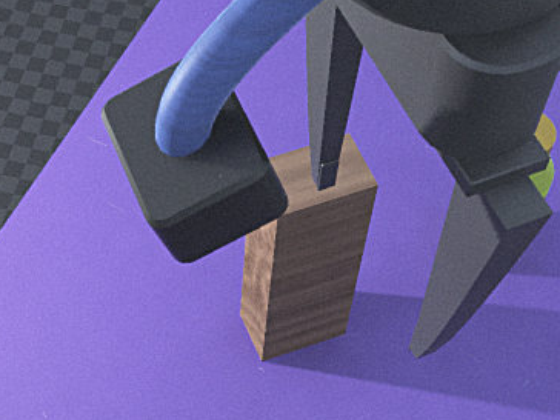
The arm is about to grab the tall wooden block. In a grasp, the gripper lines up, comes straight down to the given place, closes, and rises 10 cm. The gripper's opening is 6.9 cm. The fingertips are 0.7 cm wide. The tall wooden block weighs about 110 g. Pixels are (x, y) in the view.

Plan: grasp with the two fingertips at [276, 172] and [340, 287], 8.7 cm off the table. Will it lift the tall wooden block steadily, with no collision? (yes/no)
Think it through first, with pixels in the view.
Way in: clear.
The fingers overlap it by 4.2 cm from their tips.
Width at the pads: 2.9 cm
Once gripped, the pads press on it head-on.
Weight: about 110 g
Center of mass: [302, 256], 0.1 cm horizontally from the middle of where it's gripped
The pads can hold that.
Answer: yes
